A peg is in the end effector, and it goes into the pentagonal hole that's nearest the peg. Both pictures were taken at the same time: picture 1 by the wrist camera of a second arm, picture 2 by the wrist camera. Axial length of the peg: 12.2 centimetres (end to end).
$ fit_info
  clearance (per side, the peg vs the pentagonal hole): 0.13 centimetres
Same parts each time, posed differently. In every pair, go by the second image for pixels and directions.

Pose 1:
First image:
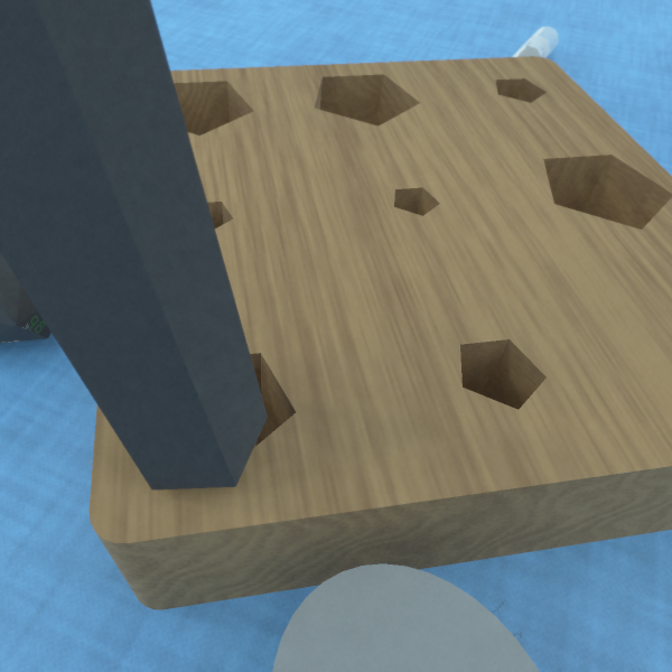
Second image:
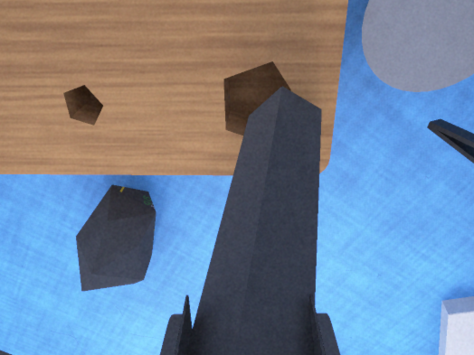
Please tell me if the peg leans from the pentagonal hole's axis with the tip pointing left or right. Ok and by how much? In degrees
5.7° right
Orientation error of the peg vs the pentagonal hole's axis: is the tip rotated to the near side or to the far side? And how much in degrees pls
8.7° to the near side
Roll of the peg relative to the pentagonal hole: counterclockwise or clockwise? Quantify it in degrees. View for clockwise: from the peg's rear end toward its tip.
25.4° counterclockwise
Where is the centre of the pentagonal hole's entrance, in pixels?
(258, 105)
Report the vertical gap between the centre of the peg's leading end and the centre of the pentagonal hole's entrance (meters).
0.003

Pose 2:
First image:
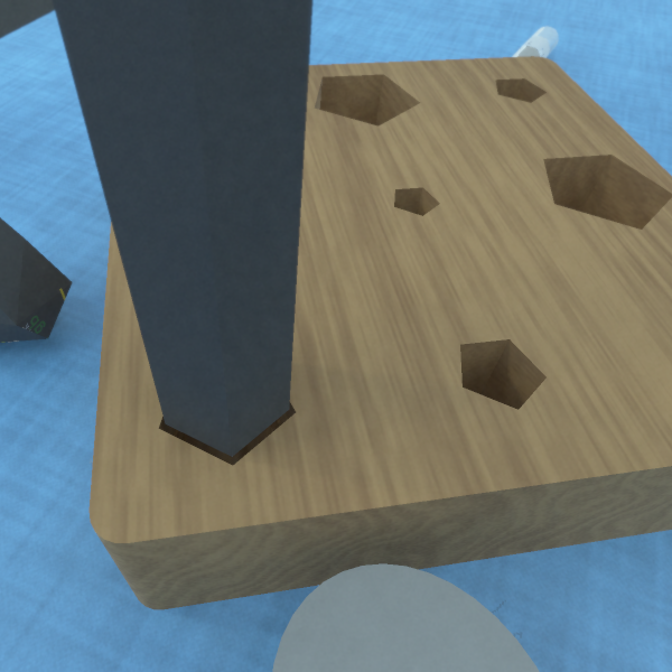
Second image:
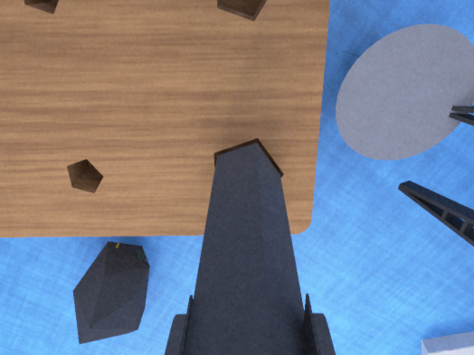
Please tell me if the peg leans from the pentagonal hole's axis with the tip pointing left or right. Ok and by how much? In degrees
0.0°
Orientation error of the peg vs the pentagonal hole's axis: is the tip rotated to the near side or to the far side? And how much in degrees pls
0.0°
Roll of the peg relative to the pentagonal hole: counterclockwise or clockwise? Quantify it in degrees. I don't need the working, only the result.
0.0°
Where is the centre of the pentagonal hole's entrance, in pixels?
(245, 174)
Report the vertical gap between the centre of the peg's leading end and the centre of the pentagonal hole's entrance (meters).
0.000

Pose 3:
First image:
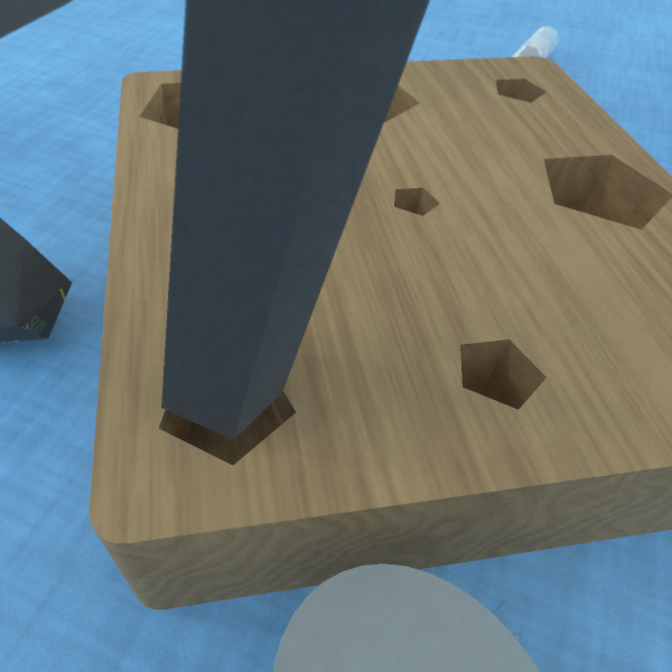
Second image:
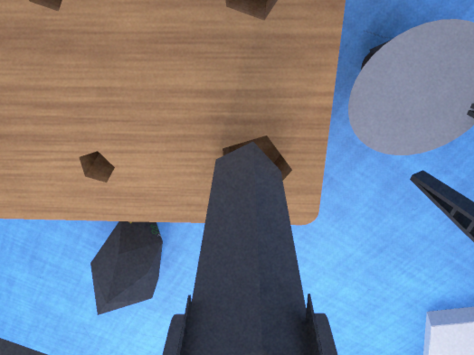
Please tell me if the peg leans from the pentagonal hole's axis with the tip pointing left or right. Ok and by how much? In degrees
2.5° left
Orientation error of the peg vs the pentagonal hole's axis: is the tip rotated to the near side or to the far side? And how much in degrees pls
10.0° to the far side
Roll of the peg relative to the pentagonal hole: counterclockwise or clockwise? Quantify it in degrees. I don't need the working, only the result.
7.0° counterclockwise
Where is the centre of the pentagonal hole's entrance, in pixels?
(254, 169)
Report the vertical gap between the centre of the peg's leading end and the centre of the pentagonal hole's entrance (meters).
0.003

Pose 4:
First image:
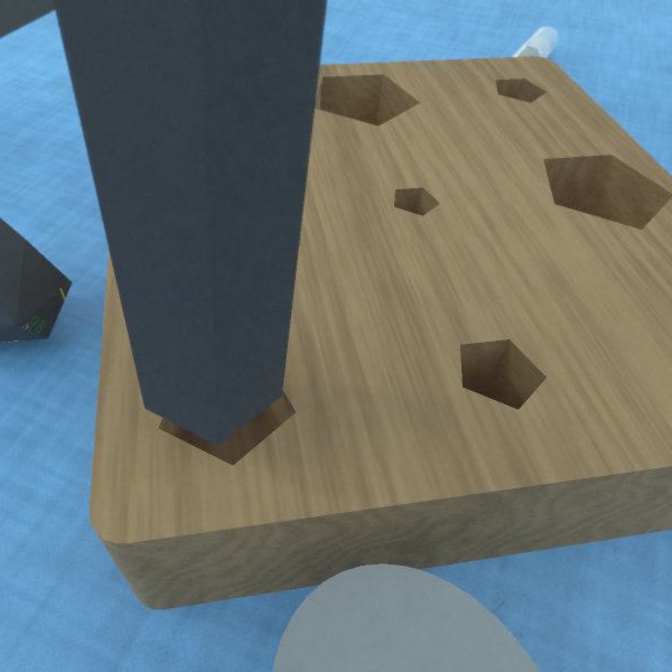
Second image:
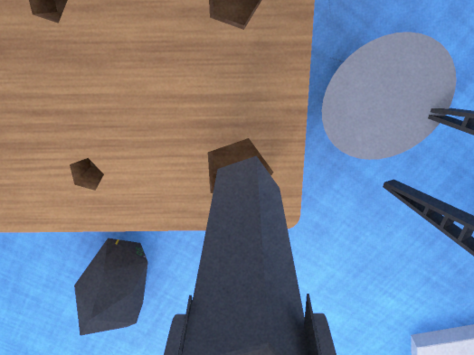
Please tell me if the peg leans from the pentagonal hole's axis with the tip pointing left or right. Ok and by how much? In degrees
0.1° right
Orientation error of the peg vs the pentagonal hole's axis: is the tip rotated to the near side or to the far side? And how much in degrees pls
2.5° to the far side
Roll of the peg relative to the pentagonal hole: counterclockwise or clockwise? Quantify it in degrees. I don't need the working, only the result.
0.0°
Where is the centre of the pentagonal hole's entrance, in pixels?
(237, 172)
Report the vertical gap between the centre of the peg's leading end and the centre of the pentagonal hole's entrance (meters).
0.012

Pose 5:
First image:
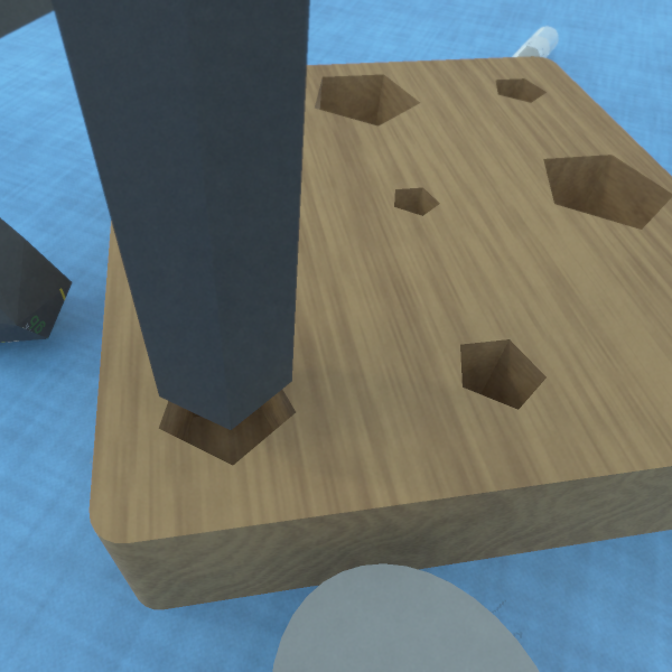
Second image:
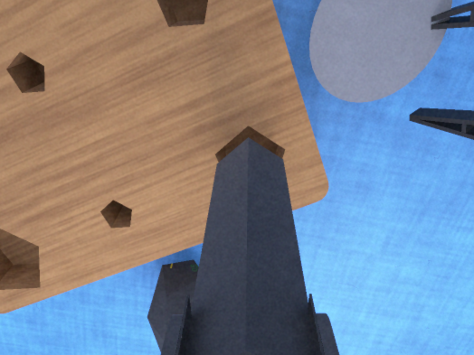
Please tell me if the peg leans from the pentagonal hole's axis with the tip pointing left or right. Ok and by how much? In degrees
0.3° right
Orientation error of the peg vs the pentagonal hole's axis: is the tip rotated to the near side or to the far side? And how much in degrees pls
0.5° to the near side
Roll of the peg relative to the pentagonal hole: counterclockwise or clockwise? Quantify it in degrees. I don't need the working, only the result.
0.0°
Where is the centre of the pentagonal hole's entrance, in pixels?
(250, 163)
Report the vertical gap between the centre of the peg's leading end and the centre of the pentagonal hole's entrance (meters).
0.011

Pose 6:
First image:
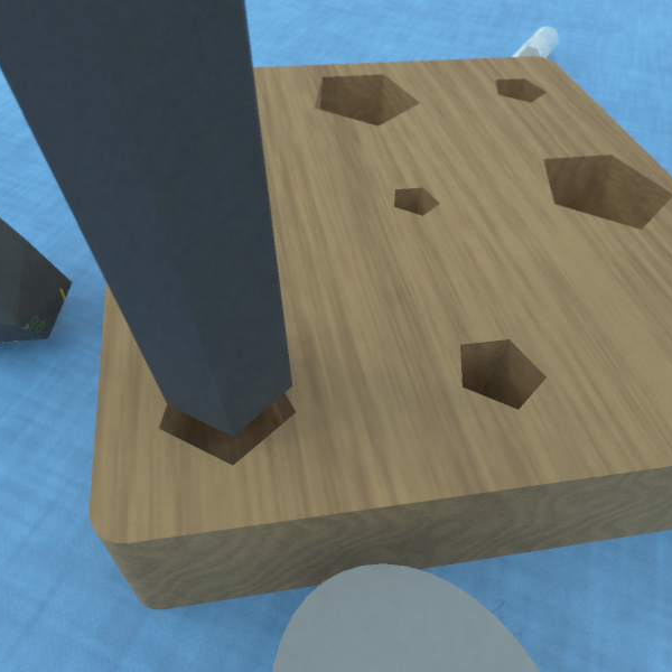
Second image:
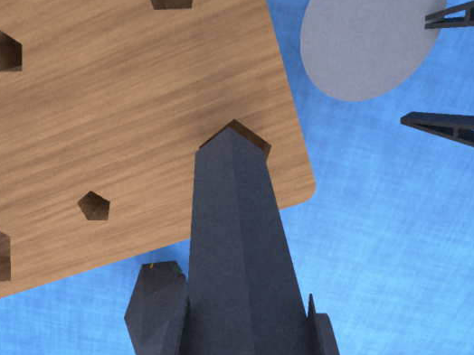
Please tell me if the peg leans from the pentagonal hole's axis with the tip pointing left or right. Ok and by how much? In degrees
5.2° left
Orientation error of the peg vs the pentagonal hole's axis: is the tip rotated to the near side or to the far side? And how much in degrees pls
4.4° to the near side
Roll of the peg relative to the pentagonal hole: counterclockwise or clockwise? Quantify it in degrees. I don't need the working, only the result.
1.6° clockwise
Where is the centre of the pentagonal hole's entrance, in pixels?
(235, 158)
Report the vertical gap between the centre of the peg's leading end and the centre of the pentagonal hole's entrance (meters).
0.006
